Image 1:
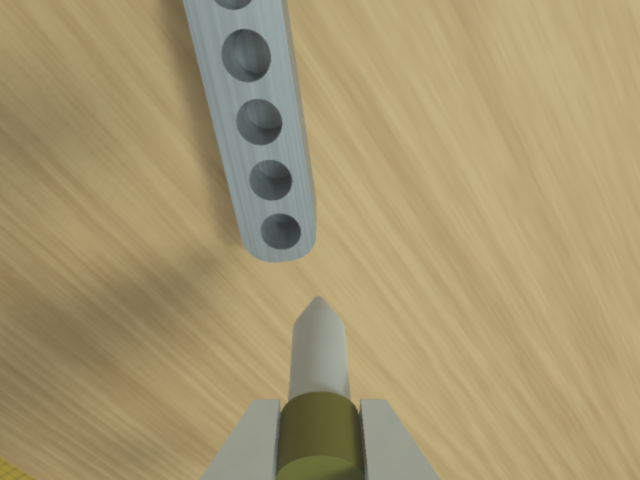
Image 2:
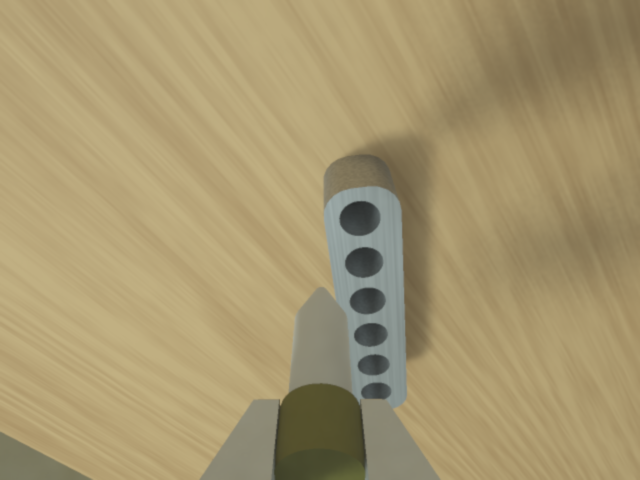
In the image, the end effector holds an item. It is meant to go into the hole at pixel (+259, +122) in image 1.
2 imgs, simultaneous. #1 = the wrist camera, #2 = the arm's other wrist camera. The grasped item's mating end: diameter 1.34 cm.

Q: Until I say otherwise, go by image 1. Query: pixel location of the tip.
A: [318, 300]
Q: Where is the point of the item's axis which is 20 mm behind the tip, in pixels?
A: [319, 353]
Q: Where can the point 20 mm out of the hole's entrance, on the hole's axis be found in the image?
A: [250, 139]
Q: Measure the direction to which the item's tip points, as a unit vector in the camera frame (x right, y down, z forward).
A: [-0.01, -0.51, 0.86]
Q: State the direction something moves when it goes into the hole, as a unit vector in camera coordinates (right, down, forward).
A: [0.00, -0.47, 0.88]
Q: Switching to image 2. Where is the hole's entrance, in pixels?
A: [367, 301]
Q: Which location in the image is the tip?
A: [321, 291]
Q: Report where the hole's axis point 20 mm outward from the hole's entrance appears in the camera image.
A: [372, 338]
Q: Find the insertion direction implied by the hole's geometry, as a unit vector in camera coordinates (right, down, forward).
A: [0.00, -0.56, 0.83]
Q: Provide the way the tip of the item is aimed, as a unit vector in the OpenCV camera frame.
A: [0.01, -0.52, 0.85]
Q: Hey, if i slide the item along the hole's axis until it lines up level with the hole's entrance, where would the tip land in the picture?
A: [321, 216]
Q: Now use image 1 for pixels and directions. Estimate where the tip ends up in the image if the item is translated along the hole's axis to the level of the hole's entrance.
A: [318, 234]
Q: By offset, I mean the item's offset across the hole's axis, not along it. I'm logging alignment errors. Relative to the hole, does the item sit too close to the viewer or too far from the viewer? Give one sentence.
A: It sits too far from the viewer.
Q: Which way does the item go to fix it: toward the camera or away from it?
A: Toward the camera, 36.1 mm.
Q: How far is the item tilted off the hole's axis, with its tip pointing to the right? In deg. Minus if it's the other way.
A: -1
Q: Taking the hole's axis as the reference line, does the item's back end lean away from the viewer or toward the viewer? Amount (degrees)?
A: 2 degrees away
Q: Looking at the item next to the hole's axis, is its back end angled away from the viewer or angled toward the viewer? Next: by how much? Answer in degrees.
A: 2 degrees away
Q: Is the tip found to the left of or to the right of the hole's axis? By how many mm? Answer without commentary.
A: 26.3 mm right
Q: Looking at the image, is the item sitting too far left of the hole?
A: No
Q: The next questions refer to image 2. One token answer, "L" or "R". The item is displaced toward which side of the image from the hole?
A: L
